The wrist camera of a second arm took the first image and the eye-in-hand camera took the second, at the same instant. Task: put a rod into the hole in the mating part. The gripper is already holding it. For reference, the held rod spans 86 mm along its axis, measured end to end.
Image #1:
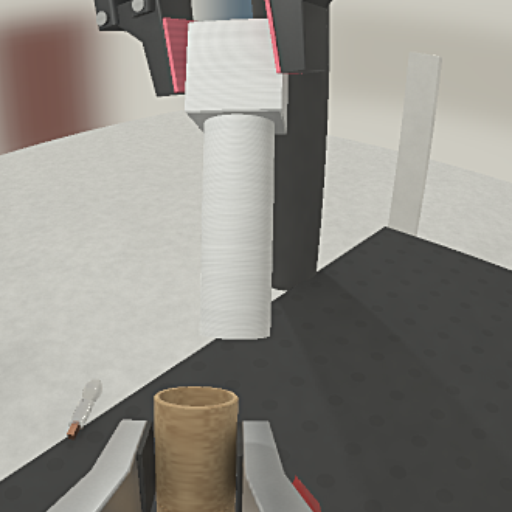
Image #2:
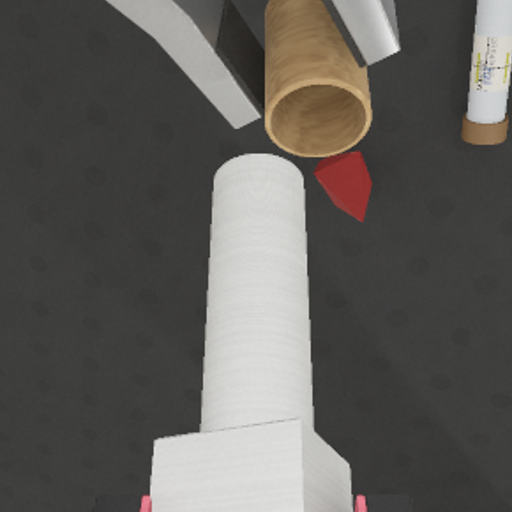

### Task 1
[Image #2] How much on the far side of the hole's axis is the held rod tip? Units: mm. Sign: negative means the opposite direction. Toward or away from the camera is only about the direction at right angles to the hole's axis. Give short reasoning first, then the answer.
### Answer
Image #2: tip at (258, 184), hole at (318, 121)
Image #1: tip at (234, 334), hole at (196, 396)
Let g be the gap along the axis, d the offset away from image #2's camera, and s the offset to the right in image #2
s ≈ -13.8 mm
In image #2 it looks 12.3 mm out along the axis: 0.7 g + 0.71 d + 0.04 s = 12.3
In image #1 it looks 17.3 mm out along the axis: 0.97 g + 0.21 d + 0.14 s = 17.3
Solving: g = 20.2 mm, d = -1.8 mm
Answer: -1.8
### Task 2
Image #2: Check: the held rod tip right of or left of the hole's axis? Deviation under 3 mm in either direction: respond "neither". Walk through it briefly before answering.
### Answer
Tip at (258, 184), hole at (318, 121)
Gap along the axis ≈ 20.3 mm
Pushed straight in, it lands at (259, 118)
Its miss has a component of 58.7 px left
Scale that way ≈ 4.25 px/mm
Offset = 58.7 / 4.25 = 13.8 mm
Answer: left
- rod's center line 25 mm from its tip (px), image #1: (236, 243)
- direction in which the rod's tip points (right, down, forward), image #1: [-0.02, 0.99, 0.12]
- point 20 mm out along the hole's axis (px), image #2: (321, 187)
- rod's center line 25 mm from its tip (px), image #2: (258, 281)
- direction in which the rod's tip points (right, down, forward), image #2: [0.00, -0.85, 0.53]
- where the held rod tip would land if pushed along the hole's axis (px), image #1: (233, 404)
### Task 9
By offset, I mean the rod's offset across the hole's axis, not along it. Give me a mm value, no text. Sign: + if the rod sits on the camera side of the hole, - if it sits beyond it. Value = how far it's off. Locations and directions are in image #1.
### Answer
8.7
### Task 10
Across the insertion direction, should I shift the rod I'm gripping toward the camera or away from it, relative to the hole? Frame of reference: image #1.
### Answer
I should shift it away from the camera.
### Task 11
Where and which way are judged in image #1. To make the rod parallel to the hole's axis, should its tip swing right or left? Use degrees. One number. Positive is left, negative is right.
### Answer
0
